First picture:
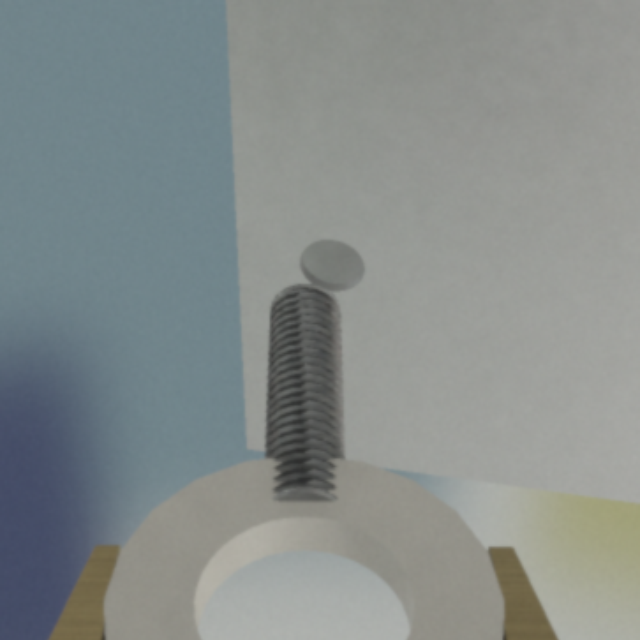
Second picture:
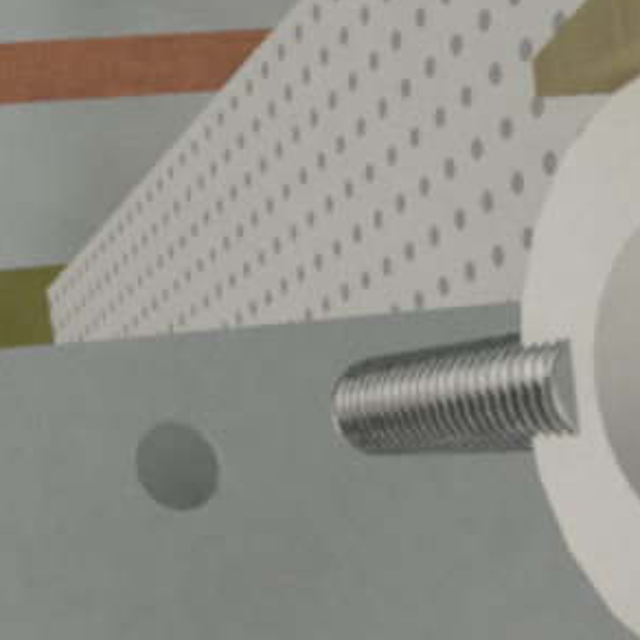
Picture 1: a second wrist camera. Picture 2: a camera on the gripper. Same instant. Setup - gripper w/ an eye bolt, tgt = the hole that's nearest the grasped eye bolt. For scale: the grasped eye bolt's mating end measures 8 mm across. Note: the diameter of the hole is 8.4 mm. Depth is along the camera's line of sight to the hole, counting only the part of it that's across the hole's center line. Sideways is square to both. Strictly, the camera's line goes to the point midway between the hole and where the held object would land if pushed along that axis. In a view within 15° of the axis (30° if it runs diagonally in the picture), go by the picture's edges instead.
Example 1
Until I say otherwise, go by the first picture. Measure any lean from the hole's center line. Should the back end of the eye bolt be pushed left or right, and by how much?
Left, 10.0°
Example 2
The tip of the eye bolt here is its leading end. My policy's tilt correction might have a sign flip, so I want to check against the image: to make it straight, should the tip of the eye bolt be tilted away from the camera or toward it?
The tip should be tilted toward the camera.
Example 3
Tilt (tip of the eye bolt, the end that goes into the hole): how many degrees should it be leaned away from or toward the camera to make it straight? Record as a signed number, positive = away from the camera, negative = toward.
-2.8°
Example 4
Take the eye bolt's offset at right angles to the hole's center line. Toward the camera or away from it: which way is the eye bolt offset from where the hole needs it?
Toward
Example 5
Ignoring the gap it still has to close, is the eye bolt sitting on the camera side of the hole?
Yes
